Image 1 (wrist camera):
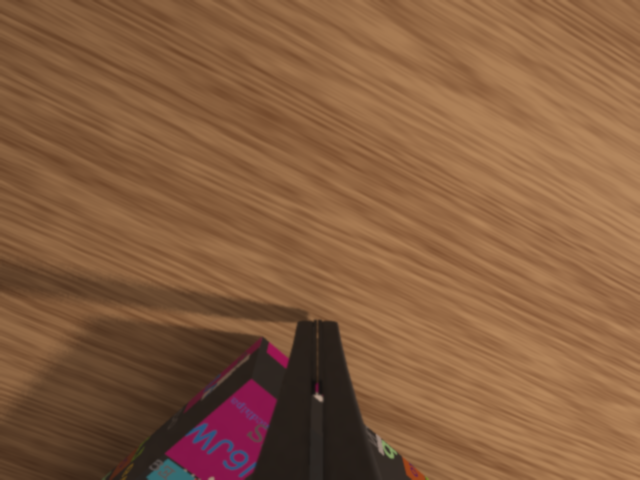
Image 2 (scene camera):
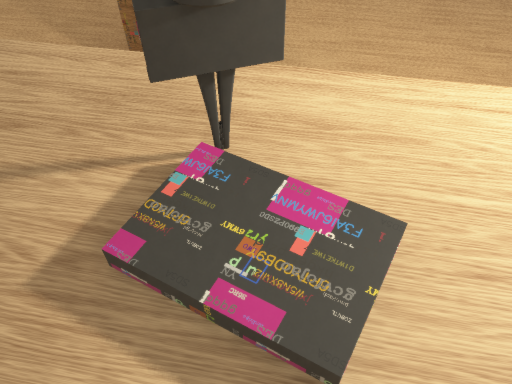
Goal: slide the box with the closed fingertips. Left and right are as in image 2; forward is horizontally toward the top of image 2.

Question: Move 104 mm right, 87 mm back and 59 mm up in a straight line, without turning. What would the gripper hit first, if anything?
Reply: Nothing
